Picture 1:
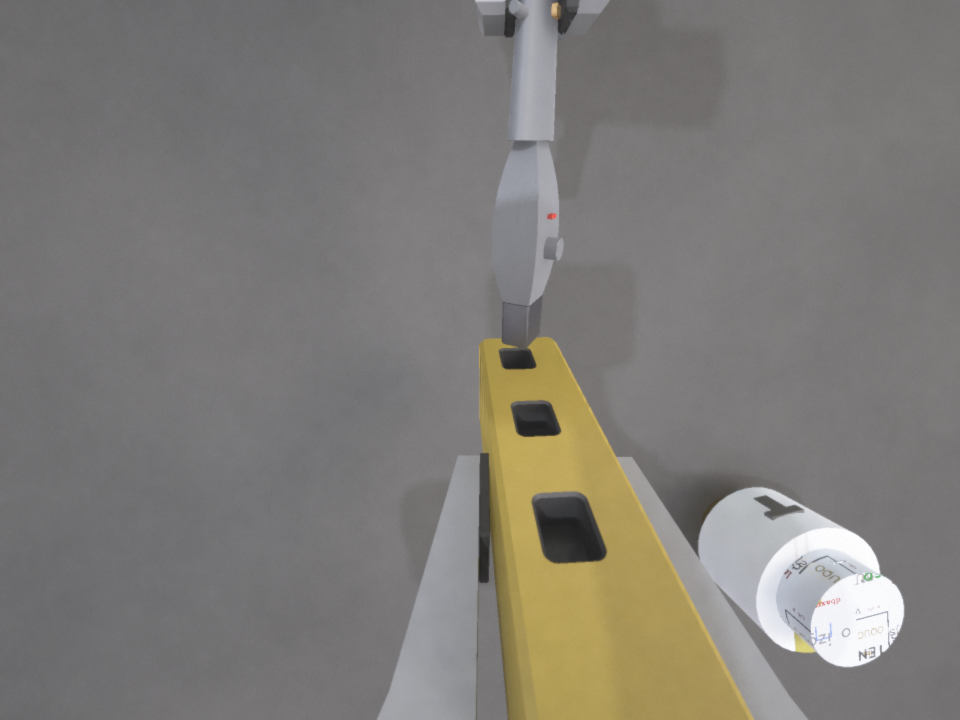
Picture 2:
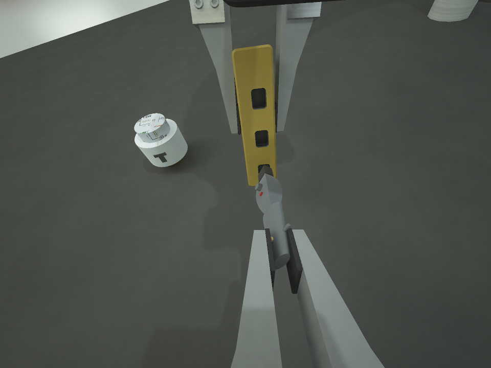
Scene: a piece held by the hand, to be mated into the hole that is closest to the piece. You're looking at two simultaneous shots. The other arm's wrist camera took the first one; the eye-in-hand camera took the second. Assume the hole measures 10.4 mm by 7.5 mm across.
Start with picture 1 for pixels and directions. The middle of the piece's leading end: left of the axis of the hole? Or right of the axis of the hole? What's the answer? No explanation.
right
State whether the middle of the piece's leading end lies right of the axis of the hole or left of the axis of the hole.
right
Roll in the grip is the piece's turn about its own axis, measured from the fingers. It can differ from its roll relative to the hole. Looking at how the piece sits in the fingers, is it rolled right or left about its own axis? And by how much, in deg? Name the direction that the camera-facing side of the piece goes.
left, 26°
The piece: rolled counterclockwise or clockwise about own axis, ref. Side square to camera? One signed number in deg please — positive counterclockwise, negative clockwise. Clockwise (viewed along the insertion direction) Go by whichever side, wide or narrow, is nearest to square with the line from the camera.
-22
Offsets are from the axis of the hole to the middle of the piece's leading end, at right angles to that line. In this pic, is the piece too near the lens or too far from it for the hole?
Too near
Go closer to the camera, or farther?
Farther.
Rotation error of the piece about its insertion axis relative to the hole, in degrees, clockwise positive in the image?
+32
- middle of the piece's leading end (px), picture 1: (520, 338)
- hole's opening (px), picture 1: (516, 357)
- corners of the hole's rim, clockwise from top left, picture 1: (500, 349), (528, 348), (535, 367), (504, 368)
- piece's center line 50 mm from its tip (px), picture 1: (534, 80)
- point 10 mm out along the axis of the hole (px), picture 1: (518, 321)
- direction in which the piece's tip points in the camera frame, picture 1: [0.00, 0.88, 0.47]
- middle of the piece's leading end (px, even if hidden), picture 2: (264, 171)
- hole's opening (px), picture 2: (264, 171)
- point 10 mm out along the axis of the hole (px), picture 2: (265, 178)
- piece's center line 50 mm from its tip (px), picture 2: (274, 226)
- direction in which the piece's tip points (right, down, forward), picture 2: [-0.01, -0.54, 0.84]
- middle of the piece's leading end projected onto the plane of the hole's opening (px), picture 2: (263, 166)
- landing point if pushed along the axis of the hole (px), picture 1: (519, 365)
